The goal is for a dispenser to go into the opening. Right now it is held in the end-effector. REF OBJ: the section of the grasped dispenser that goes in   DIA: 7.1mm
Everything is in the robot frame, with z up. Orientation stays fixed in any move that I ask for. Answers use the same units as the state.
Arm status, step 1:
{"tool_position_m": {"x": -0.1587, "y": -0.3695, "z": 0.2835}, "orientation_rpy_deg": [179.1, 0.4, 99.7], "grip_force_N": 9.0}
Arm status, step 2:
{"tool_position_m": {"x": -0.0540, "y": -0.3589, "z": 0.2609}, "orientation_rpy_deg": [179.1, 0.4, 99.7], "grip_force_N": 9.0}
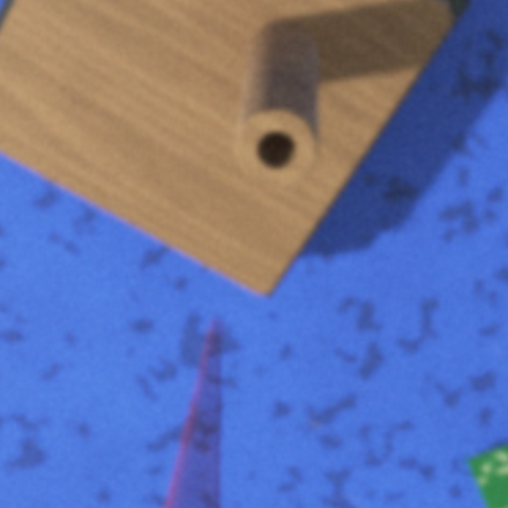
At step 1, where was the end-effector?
{"x": -0.1587, "y": -0.3695, "z": 0.2835}
